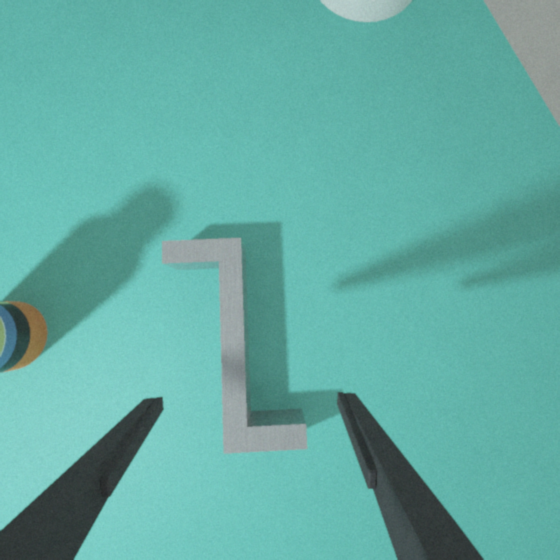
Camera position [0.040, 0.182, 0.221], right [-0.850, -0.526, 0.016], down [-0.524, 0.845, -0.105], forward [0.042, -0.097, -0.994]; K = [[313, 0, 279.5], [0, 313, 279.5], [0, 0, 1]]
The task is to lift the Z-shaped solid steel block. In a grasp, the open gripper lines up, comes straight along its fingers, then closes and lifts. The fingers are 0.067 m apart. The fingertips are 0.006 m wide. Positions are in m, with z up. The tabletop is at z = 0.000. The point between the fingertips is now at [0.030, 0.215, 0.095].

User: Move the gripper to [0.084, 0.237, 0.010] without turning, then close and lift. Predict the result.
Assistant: A finger hits the Z-shaped solid steel block on the way in.

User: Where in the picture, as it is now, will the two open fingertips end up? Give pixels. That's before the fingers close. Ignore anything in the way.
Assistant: [121, 349] and [224, 346]

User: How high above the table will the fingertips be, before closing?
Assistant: 0.010 m

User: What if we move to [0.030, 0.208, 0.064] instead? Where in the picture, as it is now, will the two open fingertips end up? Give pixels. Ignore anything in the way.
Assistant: [194, 371] and [331, 368]

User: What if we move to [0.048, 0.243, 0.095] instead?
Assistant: [83, 440] and [259, 435]

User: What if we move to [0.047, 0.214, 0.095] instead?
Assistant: [130, 375] and [302, 370]

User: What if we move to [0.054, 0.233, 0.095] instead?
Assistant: [85, 408] and [260, 404]

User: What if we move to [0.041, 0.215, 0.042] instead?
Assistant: [180, 363] and [300, 361]

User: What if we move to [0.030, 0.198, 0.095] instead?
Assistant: [188, 363] and [359, 359]

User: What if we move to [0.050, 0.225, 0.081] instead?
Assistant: [122, 387] and [278, 383]
